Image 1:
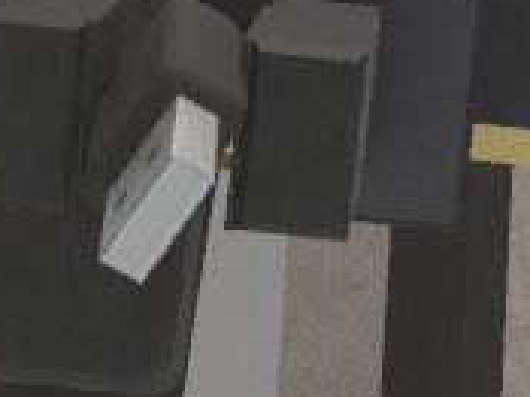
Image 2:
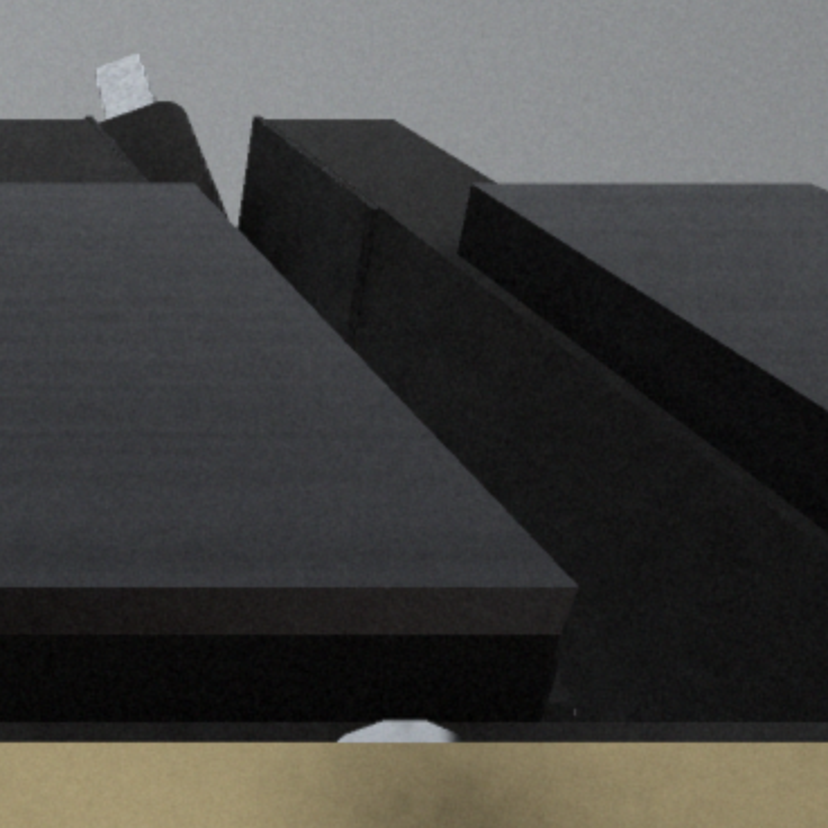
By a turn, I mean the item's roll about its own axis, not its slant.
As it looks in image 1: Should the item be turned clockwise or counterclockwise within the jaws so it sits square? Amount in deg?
28° counterclockwise
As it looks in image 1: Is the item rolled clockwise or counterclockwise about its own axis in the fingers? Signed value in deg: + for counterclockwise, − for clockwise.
-28
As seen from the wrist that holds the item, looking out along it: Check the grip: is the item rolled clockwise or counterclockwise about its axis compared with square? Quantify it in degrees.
28° counterclockwise
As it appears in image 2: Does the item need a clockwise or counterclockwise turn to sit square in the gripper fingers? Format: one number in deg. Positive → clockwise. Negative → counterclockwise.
28
